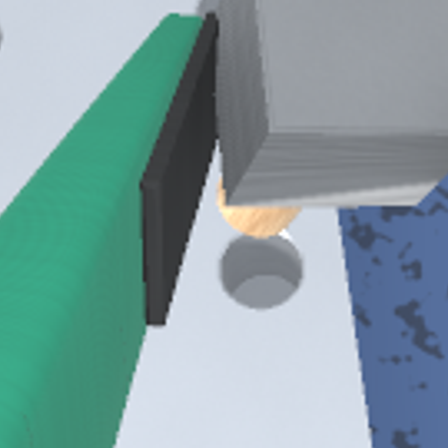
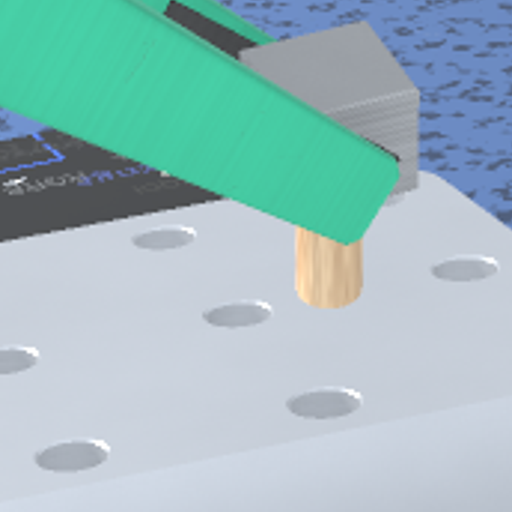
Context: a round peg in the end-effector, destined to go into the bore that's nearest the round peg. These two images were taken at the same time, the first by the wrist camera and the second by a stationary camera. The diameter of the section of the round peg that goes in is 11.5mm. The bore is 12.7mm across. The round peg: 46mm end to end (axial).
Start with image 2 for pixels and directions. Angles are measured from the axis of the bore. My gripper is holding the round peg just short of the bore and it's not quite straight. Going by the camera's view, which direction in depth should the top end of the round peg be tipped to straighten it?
Away from the camera
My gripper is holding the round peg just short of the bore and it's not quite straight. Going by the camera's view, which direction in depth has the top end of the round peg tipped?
Toward the camera
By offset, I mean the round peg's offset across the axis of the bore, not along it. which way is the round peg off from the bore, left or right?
right
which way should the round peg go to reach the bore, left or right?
left
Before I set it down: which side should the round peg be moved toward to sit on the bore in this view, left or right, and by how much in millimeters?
Left, 2 millimeters
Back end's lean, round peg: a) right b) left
a
